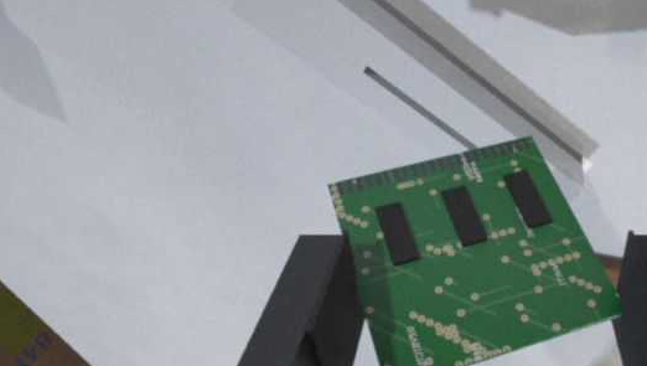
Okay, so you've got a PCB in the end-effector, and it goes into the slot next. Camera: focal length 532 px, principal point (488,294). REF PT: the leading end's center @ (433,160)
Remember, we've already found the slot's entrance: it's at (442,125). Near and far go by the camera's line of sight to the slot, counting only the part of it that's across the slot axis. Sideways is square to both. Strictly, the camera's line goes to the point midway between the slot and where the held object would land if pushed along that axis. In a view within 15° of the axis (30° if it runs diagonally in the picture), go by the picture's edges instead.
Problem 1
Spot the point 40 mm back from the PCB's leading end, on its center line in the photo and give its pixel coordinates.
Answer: (497,315)
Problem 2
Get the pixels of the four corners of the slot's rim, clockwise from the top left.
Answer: (366,65), (514,174), (509,179), (362,72)
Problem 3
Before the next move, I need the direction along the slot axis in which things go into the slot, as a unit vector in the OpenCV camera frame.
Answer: [0.12, -0.65, 0.75]
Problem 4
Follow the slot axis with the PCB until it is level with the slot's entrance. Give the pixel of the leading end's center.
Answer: (454,110)
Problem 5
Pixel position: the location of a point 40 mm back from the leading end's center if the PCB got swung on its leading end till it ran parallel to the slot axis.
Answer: (385,275)
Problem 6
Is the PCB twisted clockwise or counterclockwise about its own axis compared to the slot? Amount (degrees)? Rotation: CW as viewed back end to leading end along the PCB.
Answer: counterclockwise, 36°
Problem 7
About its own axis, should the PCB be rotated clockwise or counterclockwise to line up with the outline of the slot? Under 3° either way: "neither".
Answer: clockwise
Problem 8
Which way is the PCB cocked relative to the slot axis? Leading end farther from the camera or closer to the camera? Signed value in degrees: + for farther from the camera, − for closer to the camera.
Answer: -8
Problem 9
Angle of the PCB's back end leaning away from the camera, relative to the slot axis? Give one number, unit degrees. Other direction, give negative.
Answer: 8
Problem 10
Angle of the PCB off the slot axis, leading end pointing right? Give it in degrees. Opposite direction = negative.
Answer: -33
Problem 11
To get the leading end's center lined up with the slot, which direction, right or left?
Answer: left
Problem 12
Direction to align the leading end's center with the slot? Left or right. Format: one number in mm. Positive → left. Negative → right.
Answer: 1.2
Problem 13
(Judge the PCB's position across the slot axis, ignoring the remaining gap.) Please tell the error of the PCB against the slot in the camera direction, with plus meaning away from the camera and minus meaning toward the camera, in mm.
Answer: -5.2 mm
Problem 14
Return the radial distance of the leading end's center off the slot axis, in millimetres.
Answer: 5.3 mm
